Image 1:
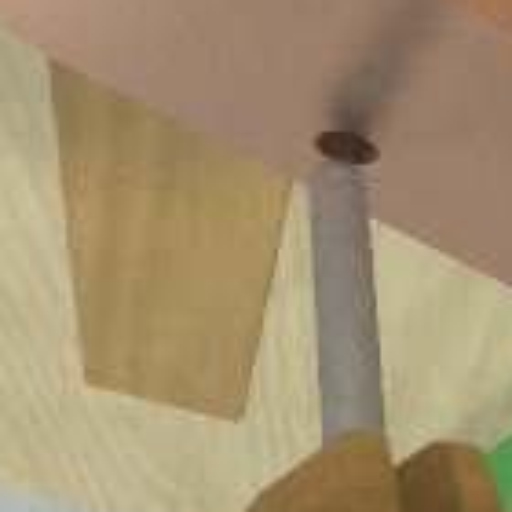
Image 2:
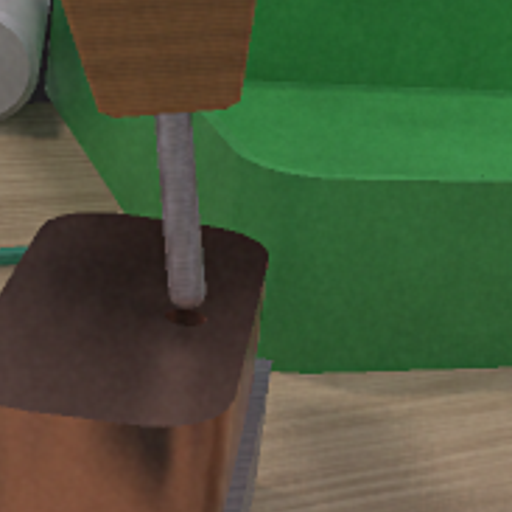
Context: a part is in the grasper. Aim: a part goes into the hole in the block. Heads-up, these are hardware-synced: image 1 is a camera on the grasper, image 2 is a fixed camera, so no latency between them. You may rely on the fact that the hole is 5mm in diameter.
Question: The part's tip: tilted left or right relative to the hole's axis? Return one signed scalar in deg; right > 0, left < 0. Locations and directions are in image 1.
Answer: -14.9
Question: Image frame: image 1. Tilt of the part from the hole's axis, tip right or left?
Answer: Left
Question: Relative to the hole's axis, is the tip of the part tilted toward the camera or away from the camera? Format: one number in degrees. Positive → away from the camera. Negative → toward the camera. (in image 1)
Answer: 5.8
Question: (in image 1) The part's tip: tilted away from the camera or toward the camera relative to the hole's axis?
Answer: Away
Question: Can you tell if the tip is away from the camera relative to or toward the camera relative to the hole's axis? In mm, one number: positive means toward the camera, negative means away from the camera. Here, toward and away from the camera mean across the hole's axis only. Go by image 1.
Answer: 0.0
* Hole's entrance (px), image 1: (346, 148)
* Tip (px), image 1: (335, 162)
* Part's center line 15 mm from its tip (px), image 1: (348, 350)
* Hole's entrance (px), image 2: (185, 317)
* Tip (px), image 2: (188, 309)
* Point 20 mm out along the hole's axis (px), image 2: (204, 158)
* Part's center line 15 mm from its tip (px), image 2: (178, 183)
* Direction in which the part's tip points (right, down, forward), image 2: [0.06, 0.99, 0.12]
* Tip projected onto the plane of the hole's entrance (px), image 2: (187, 319)
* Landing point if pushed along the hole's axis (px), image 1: (339, 146)
